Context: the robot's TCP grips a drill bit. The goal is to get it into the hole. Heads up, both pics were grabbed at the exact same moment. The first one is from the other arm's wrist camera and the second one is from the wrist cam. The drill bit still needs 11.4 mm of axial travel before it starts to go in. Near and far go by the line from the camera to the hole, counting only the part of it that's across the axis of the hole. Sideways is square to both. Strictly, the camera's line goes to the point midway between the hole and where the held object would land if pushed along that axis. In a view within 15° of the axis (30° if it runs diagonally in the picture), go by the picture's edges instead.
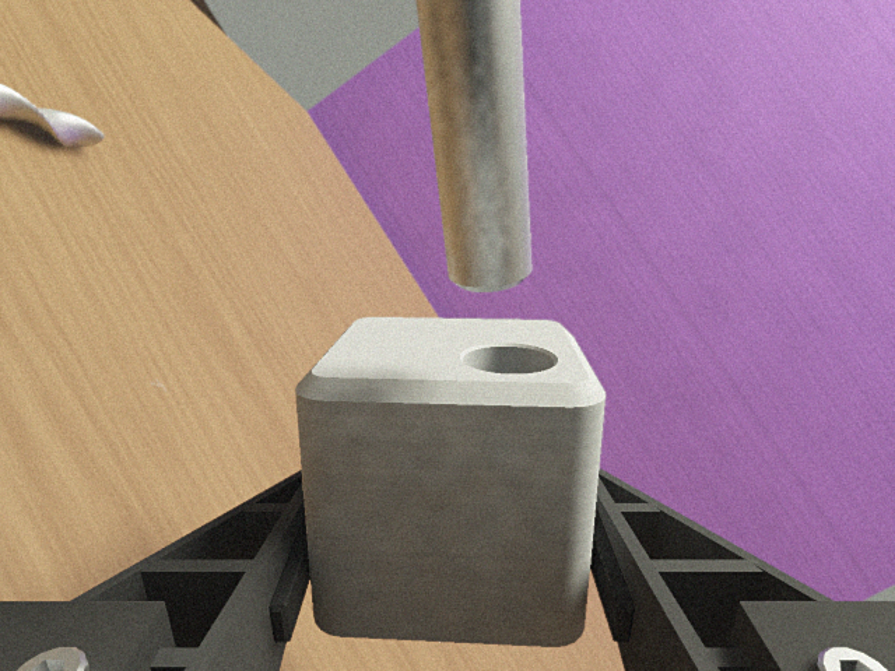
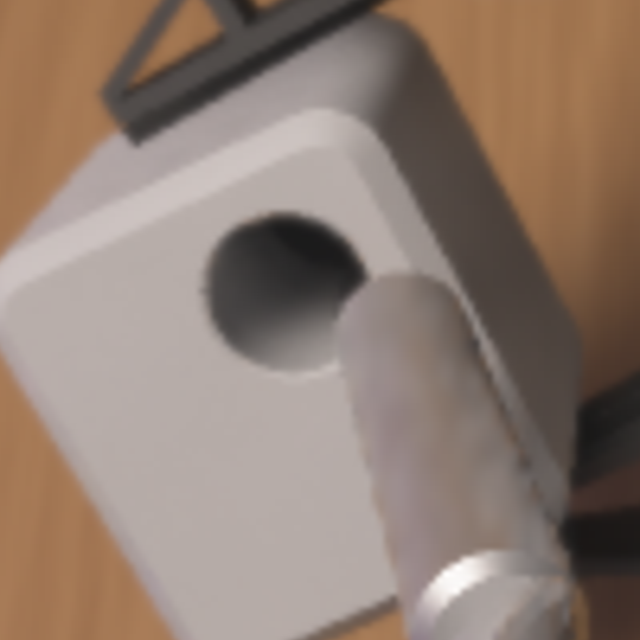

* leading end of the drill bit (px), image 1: (490, 279)
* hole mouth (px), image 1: (508, 357)
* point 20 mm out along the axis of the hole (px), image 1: (514, 191)
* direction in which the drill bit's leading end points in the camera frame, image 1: [0.11, 0.89, 0.44]
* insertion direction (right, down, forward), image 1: [0.00, 0.96, 0.27]
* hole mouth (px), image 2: (288, 296)
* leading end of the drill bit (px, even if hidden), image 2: (401, 330)
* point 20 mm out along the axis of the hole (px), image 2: (240, 399)
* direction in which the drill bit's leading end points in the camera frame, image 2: [-0.20, -0.34, 0.92]
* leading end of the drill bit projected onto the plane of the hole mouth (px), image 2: (419, 276)
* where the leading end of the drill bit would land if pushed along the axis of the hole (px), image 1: (488, 382)
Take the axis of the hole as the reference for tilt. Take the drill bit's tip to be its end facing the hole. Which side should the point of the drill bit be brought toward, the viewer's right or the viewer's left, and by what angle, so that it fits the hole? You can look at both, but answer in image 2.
The viewer's right, 11°
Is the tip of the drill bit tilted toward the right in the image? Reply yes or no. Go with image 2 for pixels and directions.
no
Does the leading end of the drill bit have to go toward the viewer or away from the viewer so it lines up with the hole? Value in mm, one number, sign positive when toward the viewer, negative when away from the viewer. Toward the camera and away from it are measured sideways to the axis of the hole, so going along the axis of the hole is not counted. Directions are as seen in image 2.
-4.9
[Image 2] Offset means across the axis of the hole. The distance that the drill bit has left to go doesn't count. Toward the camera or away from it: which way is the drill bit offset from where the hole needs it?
Toward
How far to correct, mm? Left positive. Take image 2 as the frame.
7.7 mm
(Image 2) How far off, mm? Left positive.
-7.7 mm
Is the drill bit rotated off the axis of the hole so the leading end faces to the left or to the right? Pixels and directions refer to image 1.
right
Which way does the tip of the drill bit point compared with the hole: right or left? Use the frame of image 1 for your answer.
Right
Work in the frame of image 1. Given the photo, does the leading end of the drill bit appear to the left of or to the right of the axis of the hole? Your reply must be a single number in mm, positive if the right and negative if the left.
-2.3
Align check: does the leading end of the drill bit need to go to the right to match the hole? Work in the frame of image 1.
yes
